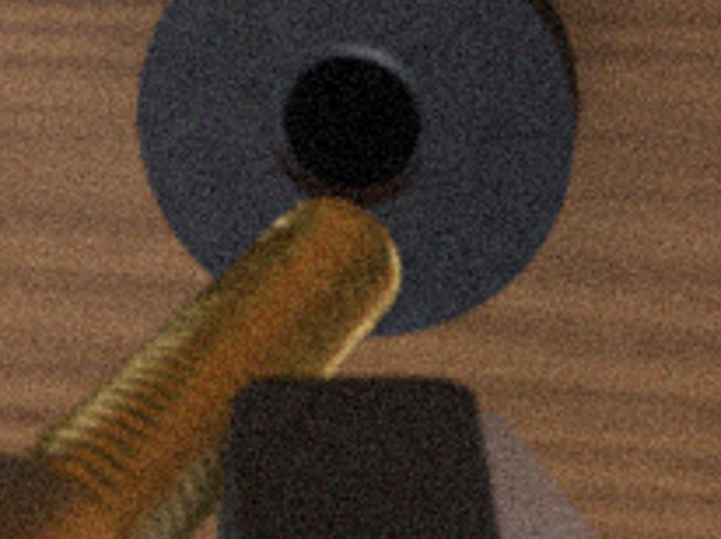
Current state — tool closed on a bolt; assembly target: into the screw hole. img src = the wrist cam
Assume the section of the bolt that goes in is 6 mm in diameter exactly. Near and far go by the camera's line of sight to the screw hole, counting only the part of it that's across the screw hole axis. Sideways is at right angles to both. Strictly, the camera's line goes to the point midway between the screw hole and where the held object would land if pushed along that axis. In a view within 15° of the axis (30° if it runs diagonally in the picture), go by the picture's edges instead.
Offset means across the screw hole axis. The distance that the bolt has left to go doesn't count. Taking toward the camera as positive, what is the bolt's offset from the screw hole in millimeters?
-2.9 mm

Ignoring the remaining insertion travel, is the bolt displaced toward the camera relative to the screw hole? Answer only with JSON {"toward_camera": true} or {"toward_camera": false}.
{"toward_camera": false}

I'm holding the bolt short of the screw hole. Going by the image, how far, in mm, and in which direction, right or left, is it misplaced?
2.0 mm, right

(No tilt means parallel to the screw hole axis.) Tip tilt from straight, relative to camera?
6° toward the camera.

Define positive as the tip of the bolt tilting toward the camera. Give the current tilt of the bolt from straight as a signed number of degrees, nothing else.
6

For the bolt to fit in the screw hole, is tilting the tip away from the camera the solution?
Yes

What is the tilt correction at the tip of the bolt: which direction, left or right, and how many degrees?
Left, 10°

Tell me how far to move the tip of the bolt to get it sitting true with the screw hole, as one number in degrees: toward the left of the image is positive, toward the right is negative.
10°
